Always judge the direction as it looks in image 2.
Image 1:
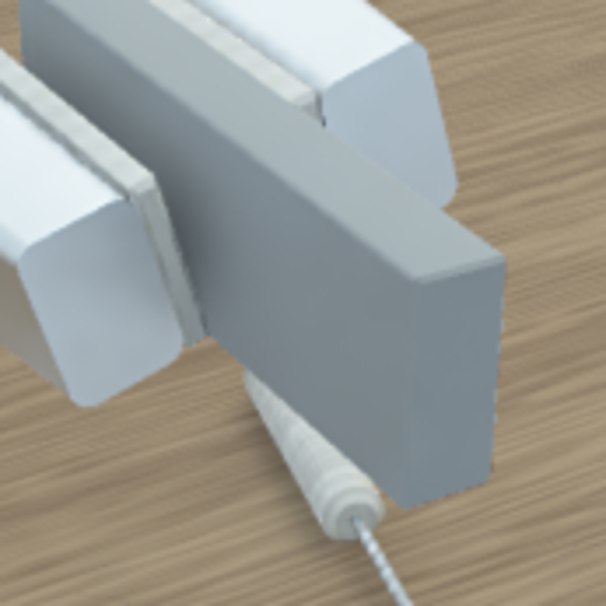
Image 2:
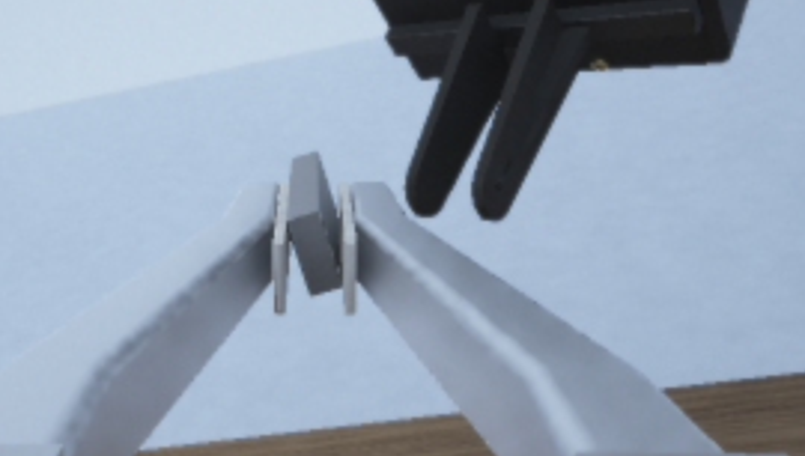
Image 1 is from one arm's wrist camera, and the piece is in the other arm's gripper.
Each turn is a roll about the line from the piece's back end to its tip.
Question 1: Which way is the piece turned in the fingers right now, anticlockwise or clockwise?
anticlockwise

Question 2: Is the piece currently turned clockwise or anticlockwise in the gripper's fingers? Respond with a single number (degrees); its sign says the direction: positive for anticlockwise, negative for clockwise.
17
